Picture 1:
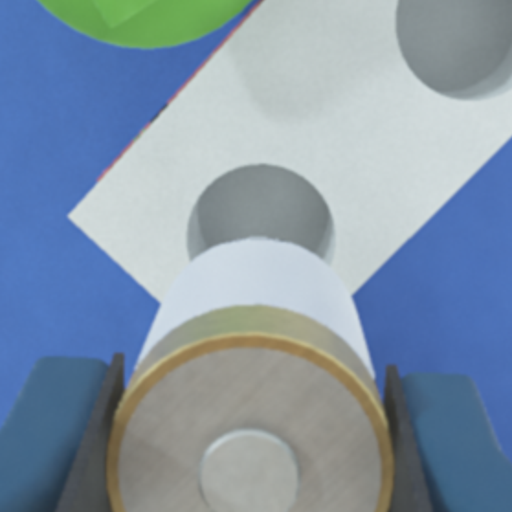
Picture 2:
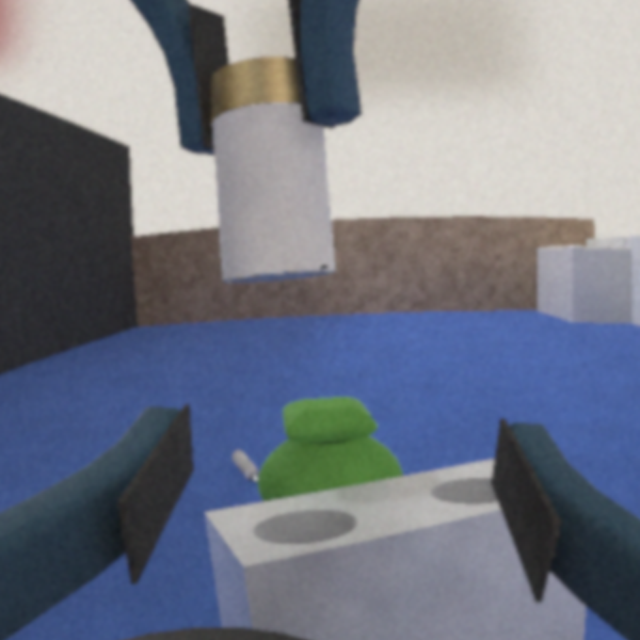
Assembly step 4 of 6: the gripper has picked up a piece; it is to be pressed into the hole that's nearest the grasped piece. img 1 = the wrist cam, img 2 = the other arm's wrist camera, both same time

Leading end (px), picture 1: (258, 338)
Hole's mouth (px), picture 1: (261, 239)
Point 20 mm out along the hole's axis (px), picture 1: (259, 260)
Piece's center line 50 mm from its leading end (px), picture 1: (249, 475)
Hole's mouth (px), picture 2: (305, 525)
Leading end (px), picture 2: (279, 277)
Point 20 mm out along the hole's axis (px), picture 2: (297, 447)
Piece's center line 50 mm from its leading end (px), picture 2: (265, 76)
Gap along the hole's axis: 60.9 mm
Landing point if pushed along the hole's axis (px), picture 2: (302, 529)
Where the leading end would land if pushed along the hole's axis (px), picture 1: (263, 253)

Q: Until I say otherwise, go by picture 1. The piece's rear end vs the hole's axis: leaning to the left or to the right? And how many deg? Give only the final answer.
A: 0°

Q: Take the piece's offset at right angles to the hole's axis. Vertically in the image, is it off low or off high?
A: Low

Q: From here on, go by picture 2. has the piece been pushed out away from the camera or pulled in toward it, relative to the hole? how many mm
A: pulled in toward the camera, 2.4 mm

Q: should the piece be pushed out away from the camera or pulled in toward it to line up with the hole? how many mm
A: pushed out away from the camera, 2.4 mm
